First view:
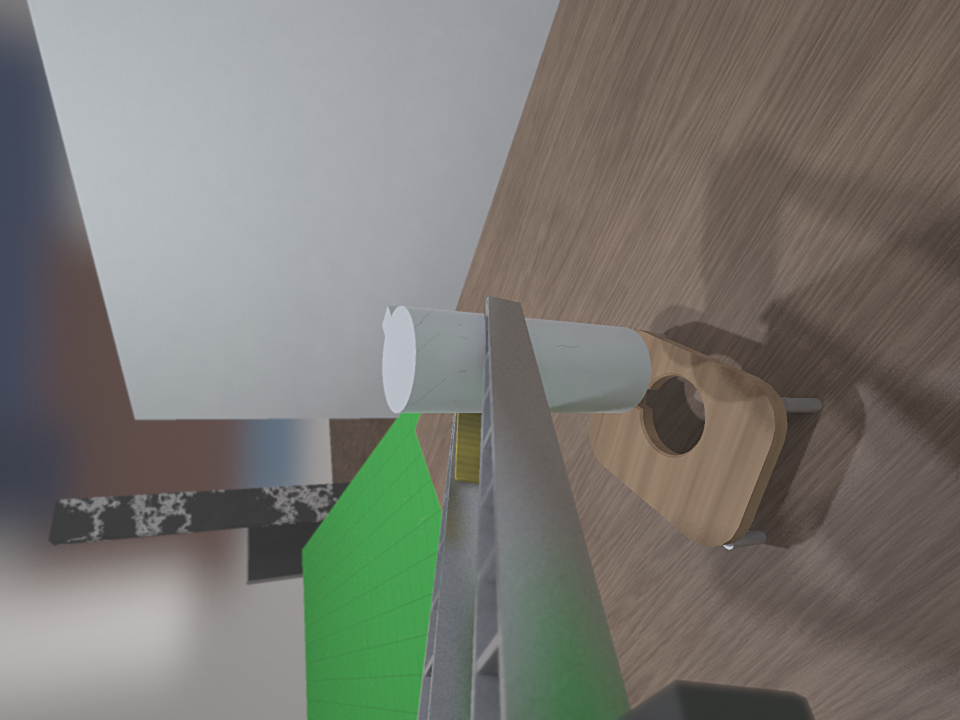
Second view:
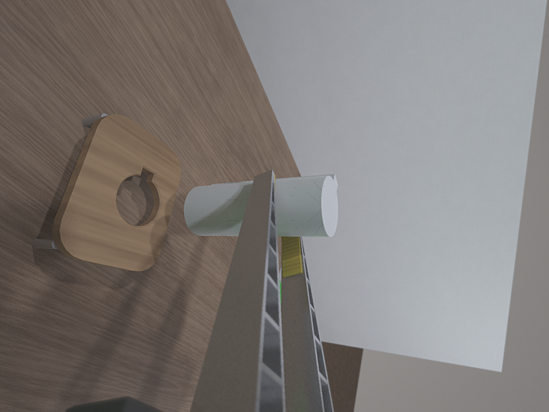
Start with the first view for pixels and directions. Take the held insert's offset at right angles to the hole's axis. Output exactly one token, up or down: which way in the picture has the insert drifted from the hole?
up
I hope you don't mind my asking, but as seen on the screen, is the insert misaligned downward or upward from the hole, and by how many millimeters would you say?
Upward, 16.8 mm
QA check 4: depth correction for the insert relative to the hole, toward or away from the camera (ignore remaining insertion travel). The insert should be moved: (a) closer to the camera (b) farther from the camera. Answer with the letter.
b
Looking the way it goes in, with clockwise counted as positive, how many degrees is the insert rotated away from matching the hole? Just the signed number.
+23
